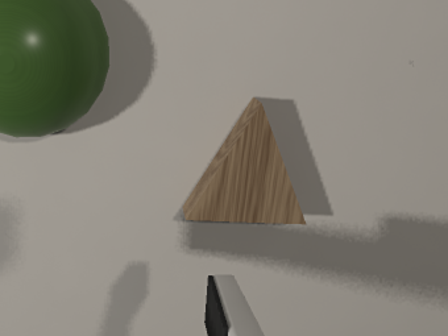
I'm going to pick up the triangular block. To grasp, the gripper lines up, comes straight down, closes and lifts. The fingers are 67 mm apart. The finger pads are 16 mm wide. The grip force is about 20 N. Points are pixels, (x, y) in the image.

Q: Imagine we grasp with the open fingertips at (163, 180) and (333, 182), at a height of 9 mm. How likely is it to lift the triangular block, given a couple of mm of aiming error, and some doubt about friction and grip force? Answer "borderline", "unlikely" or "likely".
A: borderline
